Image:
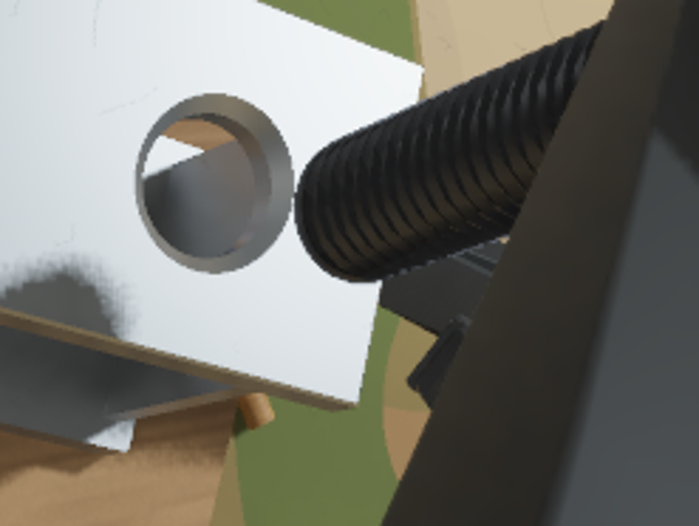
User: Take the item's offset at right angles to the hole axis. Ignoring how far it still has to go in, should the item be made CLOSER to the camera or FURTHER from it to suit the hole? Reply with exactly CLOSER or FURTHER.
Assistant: CLOSER
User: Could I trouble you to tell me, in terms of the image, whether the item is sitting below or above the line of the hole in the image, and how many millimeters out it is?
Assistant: Below, 7.9 mm
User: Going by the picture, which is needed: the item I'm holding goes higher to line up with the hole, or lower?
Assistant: higher
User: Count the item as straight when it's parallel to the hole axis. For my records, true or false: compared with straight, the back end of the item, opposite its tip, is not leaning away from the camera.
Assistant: True
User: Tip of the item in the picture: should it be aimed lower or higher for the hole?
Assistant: higher
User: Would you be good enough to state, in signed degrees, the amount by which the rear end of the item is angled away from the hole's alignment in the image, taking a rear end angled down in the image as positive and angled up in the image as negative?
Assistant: -2°
